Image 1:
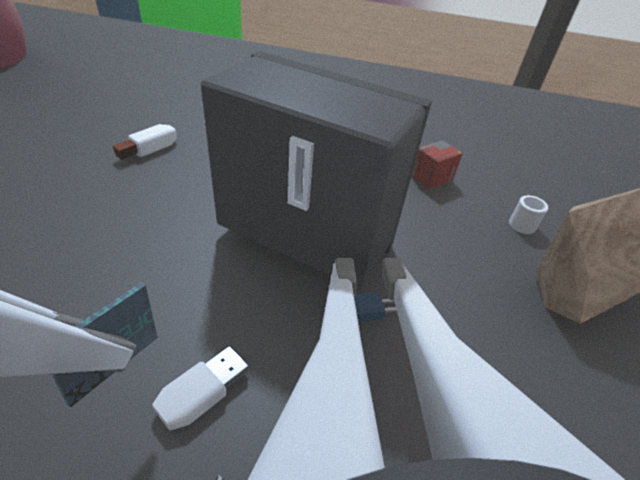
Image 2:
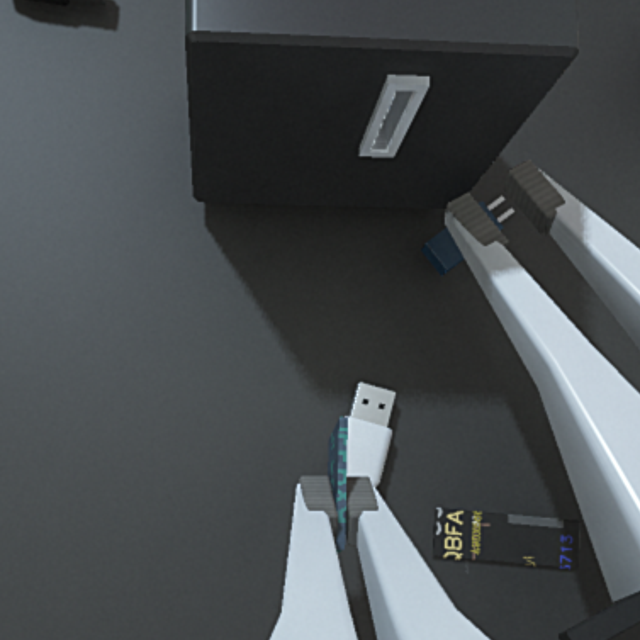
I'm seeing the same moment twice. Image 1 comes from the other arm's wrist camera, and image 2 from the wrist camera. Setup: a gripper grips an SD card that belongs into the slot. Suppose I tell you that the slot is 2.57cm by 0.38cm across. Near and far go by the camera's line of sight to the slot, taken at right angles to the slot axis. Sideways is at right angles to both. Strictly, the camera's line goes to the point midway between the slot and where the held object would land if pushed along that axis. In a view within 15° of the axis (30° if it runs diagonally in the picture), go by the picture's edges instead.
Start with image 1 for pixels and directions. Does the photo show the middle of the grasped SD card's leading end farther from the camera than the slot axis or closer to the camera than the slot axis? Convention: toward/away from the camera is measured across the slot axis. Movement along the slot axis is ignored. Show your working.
Image 1: leading end at (150, 311), slot at (298, 176)
Image 2: leading end at (337, 428), slot at (391, 123)
Let g be the gap along the axis, d the offset away from image 1's camera, and s the offset downward in image 1
s ≈ -0.1 mm
In image 1 it looks 64.8 mm out along the axis: 0.69 g + 0.73 d = 64.8
In image 2 it looks -15.0 mm across the axis (right is positive): -0.78 d + 0.63 s = -15.0
Solving: g = 73.7 mm, d = 19.2 mm
Answer: Farther
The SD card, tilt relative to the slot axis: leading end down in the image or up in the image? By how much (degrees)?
Down, 6 degrees
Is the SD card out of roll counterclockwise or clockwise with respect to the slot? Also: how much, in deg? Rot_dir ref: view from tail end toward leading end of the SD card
Counterclockwise, 4 degrees
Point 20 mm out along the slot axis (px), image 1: (271, 201)
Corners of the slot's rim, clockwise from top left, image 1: (295, 147), (304, 150), (301, 203), (293, 200)
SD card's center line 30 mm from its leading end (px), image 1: (62, 375)
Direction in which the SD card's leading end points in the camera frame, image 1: [0.52, -0.48, 0.71]
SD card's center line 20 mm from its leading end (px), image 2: (335, 505)
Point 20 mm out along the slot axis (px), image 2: (392, 201)
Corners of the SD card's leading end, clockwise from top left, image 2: (339, 416), (348, 417), (336, 439), (328, 438)
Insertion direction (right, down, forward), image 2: [0.00, -1.00, 0.09]
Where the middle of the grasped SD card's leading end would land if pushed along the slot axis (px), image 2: (334, 155)
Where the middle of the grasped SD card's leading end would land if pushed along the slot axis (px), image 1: (274, 197)
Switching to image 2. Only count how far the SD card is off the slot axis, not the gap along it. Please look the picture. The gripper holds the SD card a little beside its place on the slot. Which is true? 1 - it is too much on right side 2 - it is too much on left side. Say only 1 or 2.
2
